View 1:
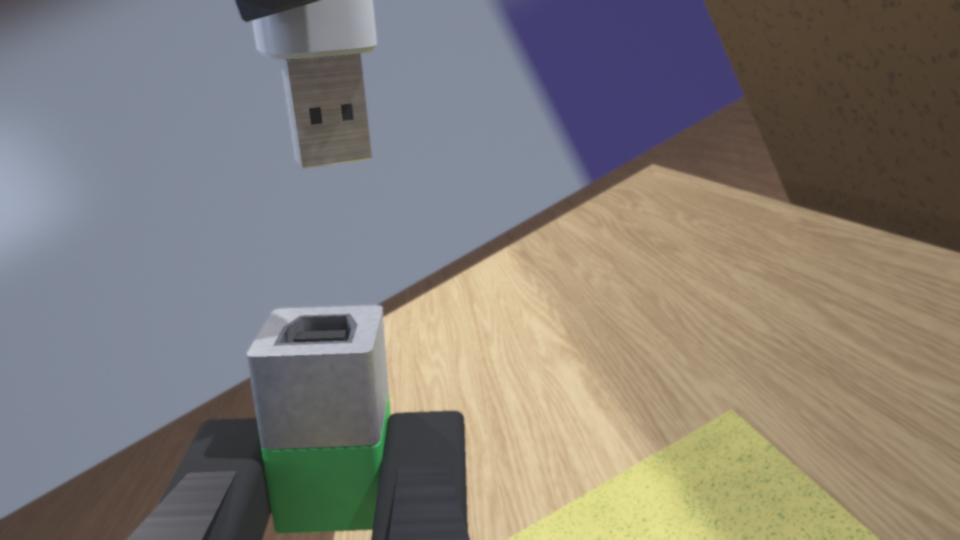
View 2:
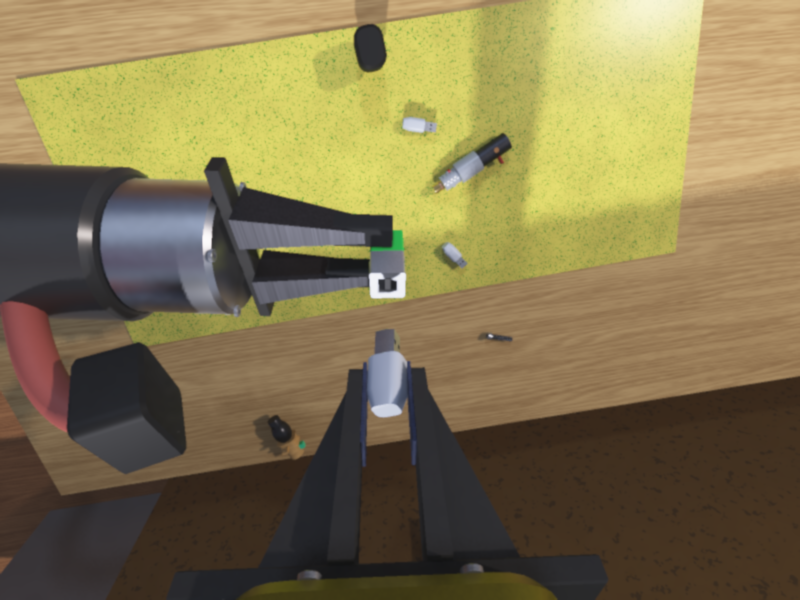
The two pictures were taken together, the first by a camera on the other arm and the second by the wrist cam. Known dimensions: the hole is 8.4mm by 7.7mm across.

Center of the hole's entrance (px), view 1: (319, 328)
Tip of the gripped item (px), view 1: (330, 158)
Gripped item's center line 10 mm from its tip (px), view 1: (319, 70)
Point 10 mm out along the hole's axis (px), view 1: (310, 255)
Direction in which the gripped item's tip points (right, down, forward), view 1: [0.05, 0.92, 0.38]
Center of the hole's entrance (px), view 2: (387, 285)
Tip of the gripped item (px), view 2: (388, 334)
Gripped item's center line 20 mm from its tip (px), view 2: (387, 379)
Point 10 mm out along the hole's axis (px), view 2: (388, 304)
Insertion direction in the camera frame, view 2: [-0.04, -0.76, 0.64]
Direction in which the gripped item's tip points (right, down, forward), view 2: [0.00, -0.75, 0.66]
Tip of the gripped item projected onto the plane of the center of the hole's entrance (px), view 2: (387, 291)
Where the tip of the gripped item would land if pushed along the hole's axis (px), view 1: (347, 328)
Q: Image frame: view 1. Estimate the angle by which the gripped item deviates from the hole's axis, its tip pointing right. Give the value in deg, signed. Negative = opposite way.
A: 2
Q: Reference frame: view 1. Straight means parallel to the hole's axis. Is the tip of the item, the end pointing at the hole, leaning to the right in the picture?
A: Yes
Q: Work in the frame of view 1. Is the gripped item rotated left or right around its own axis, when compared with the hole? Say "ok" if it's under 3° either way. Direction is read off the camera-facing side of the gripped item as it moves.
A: Right
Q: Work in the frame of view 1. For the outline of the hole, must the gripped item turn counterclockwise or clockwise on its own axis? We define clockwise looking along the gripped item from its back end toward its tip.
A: Clockwise
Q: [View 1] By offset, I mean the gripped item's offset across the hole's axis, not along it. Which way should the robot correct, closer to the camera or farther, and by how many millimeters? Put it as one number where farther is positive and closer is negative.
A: +0.9 mm
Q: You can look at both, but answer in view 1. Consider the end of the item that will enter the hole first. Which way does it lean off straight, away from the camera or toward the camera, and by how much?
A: Away from the camera, 2°
